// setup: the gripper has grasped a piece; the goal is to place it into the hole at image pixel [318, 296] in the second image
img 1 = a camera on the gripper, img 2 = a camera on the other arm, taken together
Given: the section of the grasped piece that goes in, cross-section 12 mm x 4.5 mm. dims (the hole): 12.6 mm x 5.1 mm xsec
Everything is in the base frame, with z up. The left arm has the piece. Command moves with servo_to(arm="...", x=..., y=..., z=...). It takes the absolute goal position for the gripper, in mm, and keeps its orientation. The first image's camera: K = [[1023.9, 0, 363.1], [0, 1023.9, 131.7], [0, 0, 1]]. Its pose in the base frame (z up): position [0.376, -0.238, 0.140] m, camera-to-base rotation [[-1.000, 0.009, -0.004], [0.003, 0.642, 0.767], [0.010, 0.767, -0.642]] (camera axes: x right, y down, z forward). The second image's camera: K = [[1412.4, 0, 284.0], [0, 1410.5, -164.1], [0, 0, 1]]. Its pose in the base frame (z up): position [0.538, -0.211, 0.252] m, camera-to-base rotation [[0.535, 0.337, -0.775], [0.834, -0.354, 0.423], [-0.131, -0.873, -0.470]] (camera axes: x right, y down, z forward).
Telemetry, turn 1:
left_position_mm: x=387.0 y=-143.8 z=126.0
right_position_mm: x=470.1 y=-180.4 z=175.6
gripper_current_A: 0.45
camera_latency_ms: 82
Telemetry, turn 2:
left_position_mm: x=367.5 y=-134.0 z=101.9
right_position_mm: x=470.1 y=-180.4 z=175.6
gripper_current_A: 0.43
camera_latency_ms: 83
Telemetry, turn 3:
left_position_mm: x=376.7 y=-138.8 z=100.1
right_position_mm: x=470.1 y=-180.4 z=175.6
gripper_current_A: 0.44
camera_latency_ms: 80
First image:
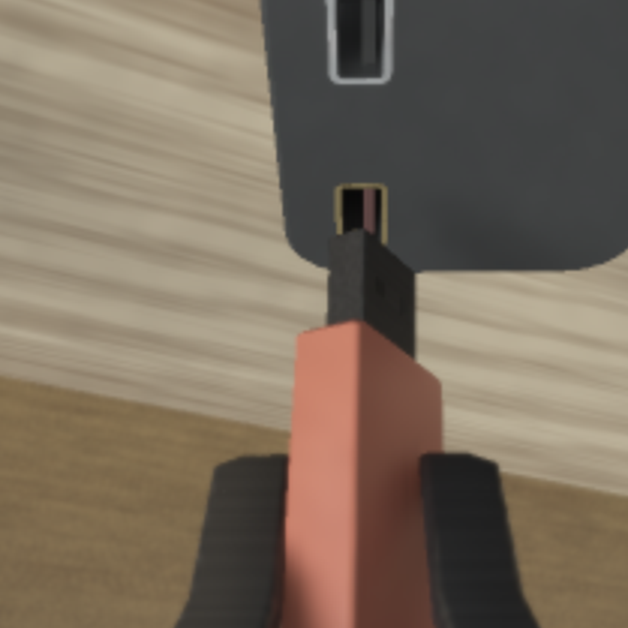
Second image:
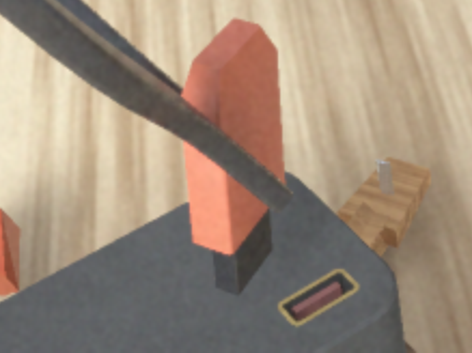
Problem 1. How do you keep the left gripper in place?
servo_to(arm="left", x=376.7, y=-138.8, z=100.1)

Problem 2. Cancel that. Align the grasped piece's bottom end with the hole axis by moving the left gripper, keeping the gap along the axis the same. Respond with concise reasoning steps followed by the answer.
Now at x=376.7 y=-138.8 z=100.1
Move by x=1.3 y=12.3 z=0.0
x: 376.7 + 1.3 = 378.0
y: -138.8 + 12.3 = -126.5
z: 100.1 + 0.0 = 100.1
Answer: servo_to(arm="left", x=378.0, y=-126.5, z=100.1)
